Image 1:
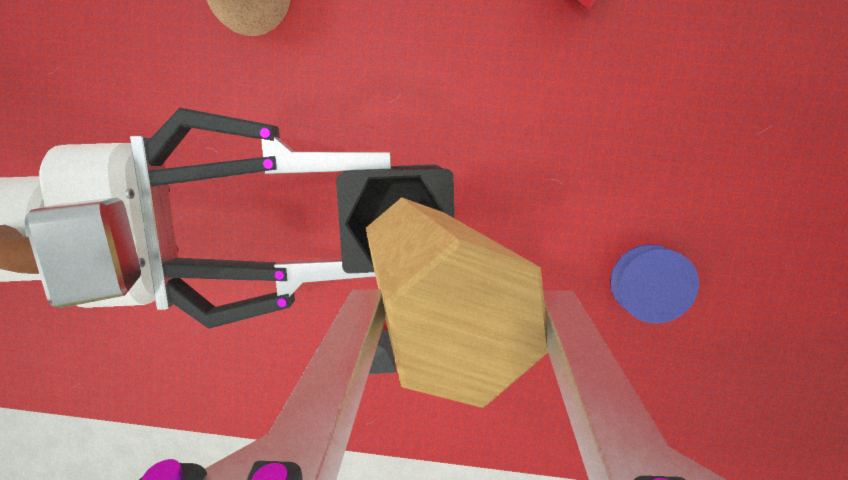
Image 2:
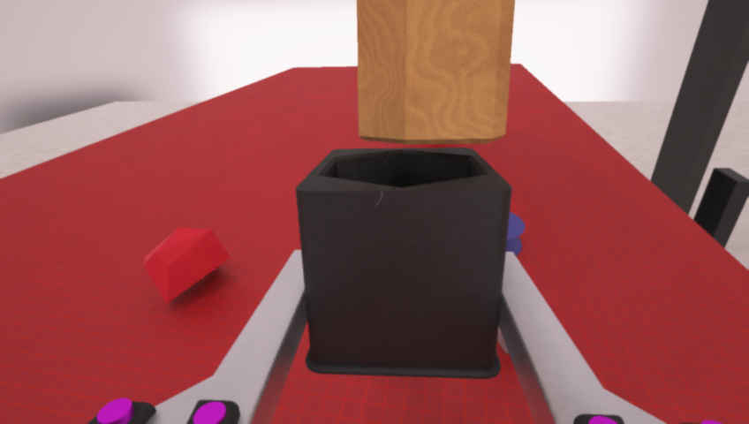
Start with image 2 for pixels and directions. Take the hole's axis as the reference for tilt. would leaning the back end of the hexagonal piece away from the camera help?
no
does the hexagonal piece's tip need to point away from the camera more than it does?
yes
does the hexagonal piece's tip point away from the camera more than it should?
no
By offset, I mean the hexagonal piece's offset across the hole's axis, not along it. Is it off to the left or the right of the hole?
right
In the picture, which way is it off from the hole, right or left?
right
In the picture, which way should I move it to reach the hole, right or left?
left
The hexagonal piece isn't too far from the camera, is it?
Yes, it is.
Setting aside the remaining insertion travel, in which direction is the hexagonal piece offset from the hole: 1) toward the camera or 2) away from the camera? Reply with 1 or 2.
2
